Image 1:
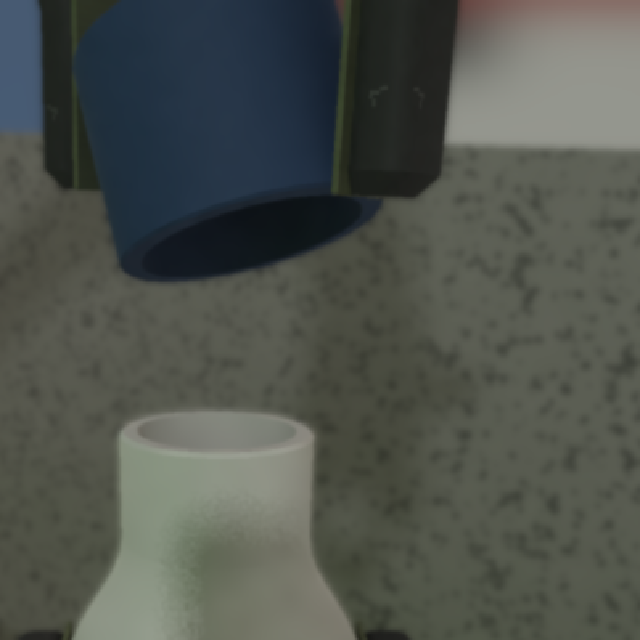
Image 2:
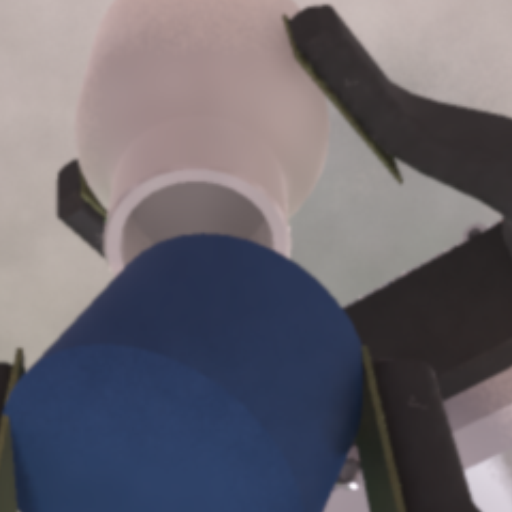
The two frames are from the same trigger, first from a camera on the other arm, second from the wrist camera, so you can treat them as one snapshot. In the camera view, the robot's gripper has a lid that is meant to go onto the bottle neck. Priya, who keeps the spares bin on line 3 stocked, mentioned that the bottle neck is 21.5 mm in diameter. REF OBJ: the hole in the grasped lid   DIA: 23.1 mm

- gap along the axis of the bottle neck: 20 mm
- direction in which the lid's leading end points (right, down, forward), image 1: [0.23, 0.97, -0.01]
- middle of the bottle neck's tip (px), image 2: (196, 248)
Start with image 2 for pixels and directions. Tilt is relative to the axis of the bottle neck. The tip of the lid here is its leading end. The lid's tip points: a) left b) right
b
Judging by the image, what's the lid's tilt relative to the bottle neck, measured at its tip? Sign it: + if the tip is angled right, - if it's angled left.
21°
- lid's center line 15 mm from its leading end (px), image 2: (170, 451)
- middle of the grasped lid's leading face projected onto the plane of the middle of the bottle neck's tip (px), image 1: (247, 433)
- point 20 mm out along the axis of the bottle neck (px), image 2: (192, 360)
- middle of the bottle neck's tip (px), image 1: (216, 429)
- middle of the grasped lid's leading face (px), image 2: (231, 359)
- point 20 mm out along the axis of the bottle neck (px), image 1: (218, 243)
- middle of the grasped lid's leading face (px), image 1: (251, 240)
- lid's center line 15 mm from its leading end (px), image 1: (217, 99)
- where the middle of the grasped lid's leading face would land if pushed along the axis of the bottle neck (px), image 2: (230, 245)
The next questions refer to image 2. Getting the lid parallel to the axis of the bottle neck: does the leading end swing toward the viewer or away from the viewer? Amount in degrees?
5 deg toward
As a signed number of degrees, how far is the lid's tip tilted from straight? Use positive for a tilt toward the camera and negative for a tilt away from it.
-5°
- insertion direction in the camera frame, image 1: [-0.01, 0.96, 0.26]
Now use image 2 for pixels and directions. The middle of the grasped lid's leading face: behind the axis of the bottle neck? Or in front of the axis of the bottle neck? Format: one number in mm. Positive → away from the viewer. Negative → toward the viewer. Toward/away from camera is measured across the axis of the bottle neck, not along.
-1
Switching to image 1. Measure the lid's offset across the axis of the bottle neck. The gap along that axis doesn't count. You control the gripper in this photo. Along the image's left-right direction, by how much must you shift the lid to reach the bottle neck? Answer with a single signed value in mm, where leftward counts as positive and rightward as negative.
+3 mm
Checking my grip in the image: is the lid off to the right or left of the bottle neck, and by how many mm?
Right, 3 mm
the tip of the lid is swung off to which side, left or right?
right
